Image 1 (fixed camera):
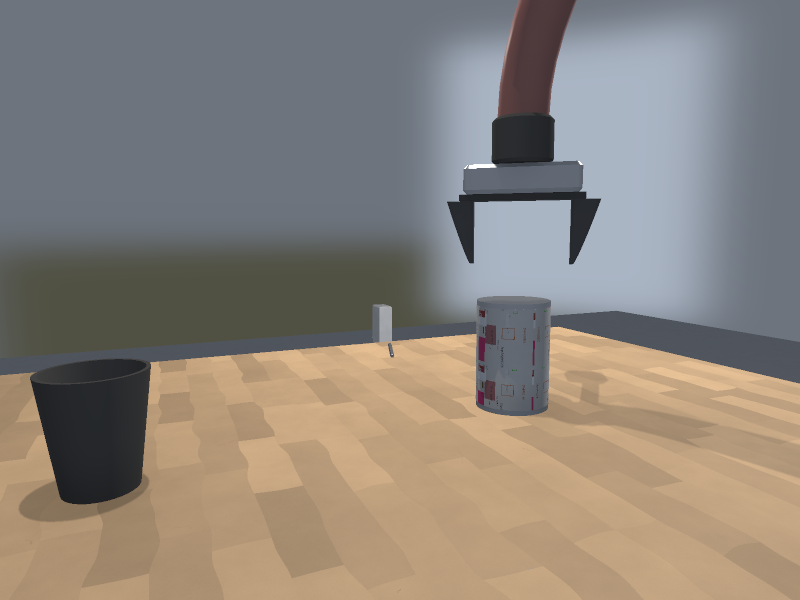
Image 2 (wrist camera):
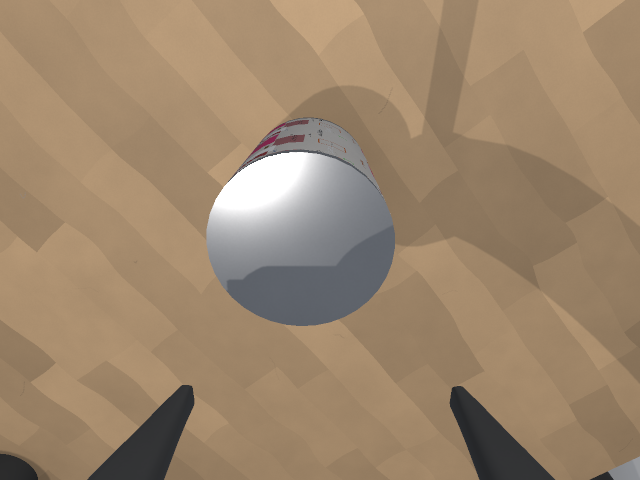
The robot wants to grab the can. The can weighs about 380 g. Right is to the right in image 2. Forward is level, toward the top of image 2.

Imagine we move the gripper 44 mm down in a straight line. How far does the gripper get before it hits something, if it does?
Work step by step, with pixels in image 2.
Path of the gripper's tip: (321, 395) to (322, 323)
Height above the table: 149 mm to 105 mm
Nothing is in the way.
Answer: All the way
